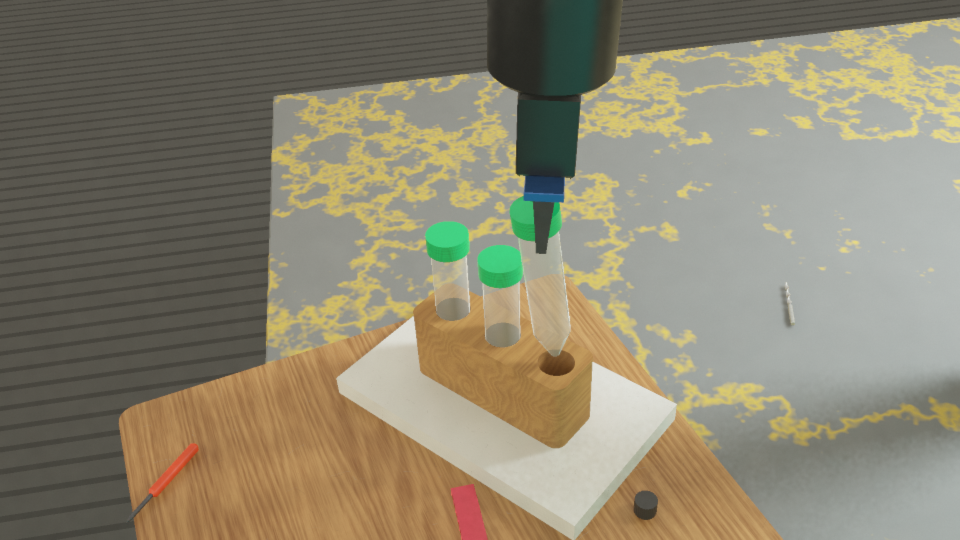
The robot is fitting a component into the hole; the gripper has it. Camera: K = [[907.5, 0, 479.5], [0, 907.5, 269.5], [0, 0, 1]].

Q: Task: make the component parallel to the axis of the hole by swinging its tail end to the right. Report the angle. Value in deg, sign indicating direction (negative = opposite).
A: 6

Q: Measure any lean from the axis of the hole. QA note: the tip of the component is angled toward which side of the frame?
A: Right

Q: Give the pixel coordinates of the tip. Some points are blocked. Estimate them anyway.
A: [555, 353]

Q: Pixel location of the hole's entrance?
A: [556, 362]

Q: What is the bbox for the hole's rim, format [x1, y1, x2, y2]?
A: [537, 349, 575, 376]

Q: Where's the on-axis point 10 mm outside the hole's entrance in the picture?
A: [556, 352]

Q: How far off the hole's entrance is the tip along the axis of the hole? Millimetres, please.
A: 10 mm

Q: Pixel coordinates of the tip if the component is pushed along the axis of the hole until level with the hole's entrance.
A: [554, 362]

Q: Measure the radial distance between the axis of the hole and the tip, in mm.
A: 1 mm
